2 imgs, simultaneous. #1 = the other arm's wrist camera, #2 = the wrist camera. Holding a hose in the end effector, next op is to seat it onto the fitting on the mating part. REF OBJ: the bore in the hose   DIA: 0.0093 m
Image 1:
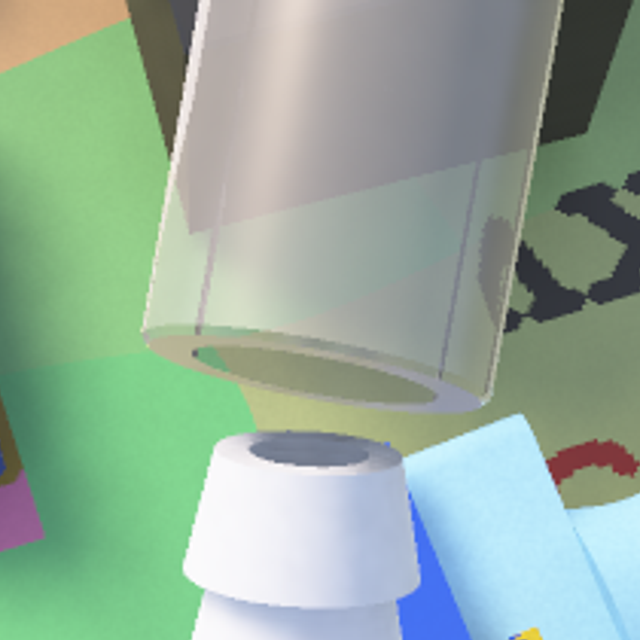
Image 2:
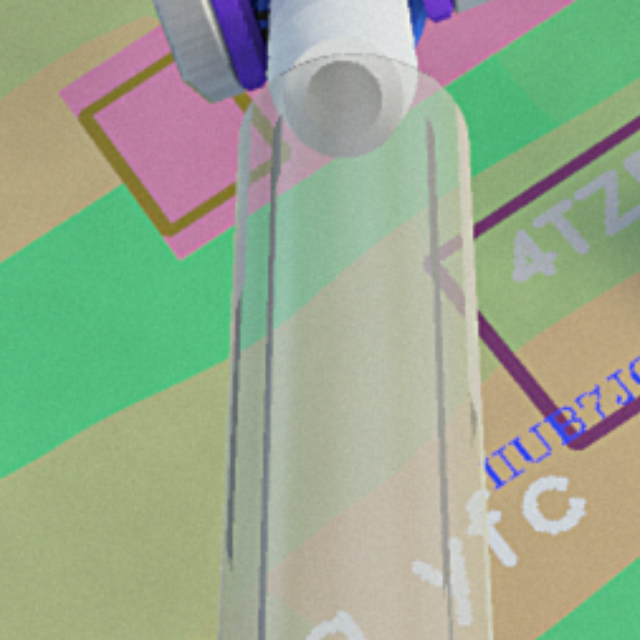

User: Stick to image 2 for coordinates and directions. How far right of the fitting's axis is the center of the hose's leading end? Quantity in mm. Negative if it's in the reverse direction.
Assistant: +0.4
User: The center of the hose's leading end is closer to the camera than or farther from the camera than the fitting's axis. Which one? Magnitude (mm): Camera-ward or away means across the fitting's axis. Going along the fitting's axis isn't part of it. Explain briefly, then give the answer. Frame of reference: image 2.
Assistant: Image 2: leading end at (353, 145), fitting at (343, 99)
Image 1: leading end at (314, 375), fitting at (308, 452)
Let g be the gap along the axis, d the offset away from image 2's camera, and s the offset to the right in image 2
s ≈ 0.4 mm
In image 2 it looks 2.6 mm out along the axis: 0.3 g + 0.95 d = 2.6
In image 1 it looks 2.8 mm out along the axis: 0.97 g + 0.22 d + 0.05 s = 2.8
Solving: g = 2.4 mm, d = 2.0 mm
Answer: farther, 2.0 mm
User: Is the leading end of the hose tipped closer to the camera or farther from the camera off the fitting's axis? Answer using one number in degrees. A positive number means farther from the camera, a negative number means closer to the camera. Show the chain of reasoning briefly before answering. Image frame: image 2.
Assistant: If it were straight, the hose would be seen about 19° from end-on
It's seen about 40° from end-on
Its back end leans 40 - 19 = 21° farther from the camera, so its leading end points closer to the camera
Answer: -21
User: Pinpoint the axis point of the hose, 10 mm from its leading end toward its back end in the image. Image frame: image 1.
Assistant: (363, 105)
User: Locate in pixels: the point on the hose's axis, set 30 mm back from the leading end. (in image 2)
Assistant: (355, 554)
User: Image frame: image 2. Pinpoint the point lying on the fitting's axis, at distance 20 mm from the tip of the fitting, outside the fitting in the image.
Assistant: (350, 226)
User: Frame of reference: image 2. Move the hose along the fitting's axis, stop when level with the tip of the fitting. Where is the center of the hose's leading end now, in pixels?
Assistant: (352, 131)
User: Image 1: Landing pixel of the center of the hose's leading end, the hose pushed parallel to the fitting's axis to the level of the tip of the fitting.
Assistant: (311, 440)
